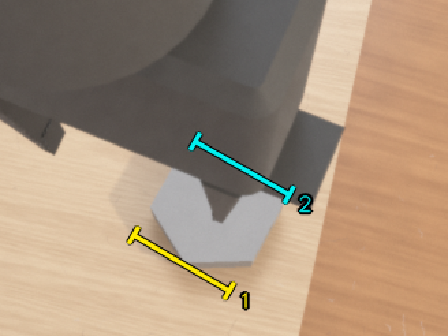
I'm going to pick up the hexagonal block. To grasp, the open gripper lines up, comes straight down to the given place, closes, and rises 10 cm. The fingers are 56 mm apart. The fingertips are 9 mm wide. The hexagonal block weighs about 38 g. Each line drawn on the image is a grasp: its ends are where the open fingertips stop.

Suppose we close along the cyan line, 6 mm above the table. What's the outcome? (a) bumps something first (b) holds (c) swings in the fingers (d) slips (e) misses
d
